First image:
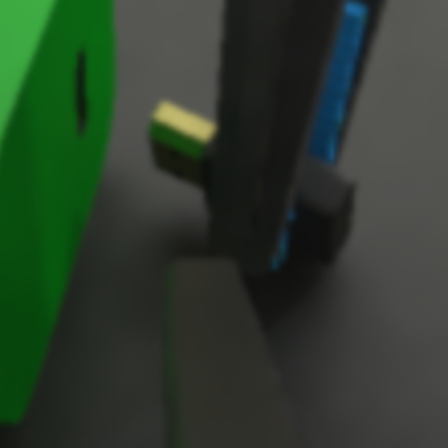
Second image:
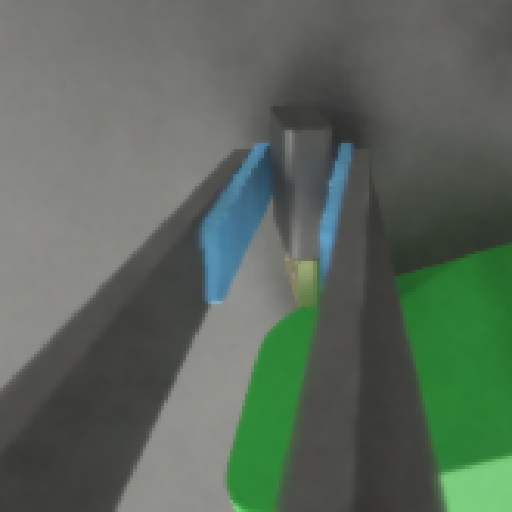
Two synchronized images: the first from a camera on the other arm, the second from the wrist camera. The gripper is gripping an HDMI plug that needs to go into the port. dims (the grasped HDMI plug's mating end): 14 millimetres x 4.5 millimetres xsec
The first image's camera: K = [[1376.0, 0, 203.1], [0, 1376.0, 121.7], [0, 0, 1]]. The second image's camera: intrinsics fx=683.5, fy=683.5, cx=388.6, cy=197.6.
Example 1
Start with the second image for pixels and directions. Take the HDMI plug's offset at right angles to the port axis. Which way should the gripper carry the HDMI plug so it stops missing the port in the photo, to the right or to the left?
It should carry it to the right.
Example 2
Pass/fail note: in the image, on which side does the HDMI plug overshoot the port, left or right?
Left
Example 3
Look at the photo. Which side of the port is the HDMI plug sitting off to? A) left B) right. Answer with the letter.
A
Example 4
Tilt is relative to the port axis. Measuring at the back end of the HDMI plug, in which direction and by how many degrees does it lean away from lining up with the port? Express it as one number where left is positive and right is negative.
-19°
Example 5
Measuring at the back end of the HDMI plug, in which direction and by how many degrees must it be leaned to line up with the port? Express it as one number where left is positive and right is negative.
+19°
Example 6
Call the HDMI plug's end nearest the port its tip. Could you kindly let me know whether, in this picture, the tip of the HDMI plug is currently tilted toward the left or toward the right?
The tip is tilted toward the left.
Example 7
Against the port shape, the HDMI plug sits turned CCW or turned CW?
CCW
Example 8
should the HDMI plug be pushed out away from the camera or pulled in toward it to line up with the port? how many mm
pulled in toward the camera, 16 mm
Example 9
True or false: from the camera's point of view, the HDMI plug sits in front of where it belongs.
False
